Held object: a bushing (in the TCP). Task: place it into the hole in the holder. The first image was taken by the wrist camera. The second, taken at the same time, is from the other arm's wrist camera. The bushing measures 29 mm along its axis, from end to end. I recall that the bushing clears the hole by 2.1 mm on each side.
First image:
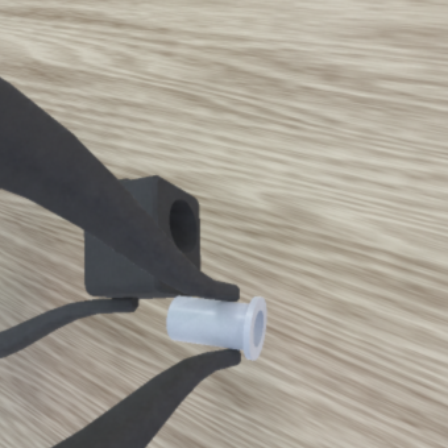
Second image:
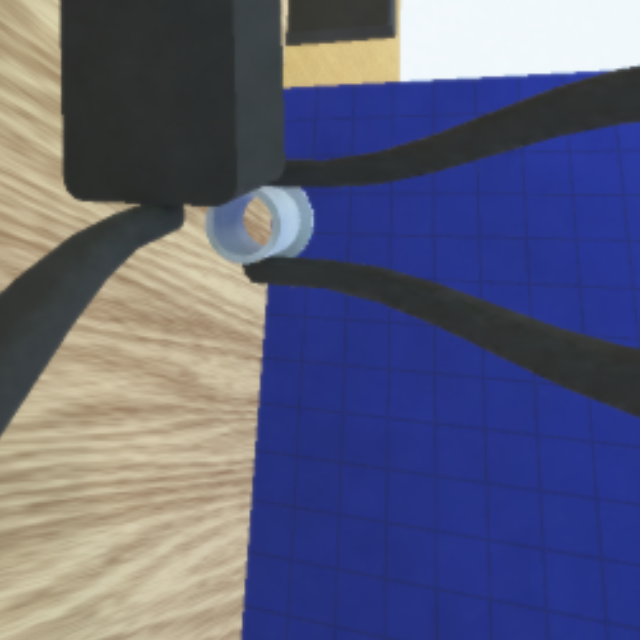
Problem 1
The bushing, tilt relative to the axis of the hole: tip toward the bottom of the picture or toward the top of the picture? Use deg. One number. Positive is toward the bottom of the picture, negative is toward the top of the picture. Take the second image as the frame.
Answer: -7
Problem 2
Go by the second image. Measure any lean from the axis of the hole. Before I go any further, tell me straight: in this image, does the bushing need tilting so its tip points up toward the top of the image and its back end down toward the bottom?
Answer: No
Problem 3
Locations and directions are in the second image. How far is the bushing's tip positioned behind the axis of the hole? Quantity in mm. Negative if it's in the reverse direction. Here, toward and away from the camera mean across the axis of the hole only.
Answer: -0.8
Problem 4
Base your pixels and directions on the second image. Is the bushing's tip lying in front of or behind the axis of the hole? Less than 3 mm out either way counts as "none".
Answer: none
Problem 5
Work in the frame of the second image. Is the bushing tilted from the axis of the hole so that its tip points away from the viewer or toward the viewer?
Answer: toward
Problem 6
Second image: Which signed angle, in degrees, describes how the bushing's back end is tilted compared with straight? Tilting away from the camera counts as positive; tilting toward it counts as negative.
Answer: +7°
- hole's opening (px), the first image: (184, 226)
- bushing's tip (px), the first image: (177, 318)
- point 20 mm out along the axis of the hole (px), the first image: (234, 220)
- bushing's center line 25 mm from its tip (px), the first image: (247, 327)
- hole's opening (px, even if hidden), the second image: (198, 55)
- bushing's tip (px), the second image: (242, 224)
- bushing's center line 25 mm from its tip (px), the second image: (266, 219)
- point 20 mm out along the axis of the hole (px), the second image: (231, 58)
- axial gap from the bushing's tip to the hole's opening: 1.5 mm
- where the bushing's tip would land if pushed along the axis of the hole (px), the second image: (239, 225)
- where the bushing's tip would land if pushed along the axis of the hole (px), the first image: (173, 318)
